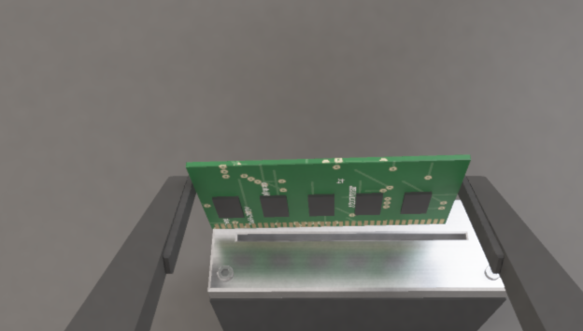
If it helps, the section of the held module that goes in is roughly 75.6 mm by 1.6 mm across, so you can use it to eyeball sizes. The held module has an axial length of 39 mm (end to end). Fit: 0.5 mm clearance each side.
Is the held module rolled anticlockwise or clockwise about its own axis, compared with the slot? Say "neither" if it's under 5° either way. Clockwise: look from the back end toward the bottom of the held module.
neither
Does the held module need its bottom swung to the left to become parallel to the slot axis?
Yes
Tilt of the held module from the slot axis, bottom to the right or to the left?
Right
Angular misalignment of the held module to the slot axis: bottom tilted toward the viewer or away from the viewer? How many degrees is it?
0°
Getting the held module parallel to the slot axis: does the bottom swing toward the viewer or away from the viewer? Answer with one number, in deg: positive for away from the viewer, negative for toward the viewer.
0
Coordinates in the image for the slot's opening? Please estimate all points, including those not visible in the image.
(351, 236)
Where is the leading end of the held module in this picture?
(327, 224)
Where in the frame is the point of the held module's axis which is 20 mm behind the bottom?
(327, 195)
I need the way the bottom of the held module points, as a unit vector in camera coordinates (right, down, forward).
[0.05, 0.51, 0.86]
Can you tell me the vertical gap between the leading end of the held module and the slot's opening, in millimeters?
6
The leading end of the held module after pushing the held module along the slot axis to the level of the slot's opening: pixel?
(327, 233)
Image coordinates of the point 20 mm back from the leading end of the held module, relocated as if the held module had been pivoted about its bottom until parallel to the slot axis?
(329, 195)
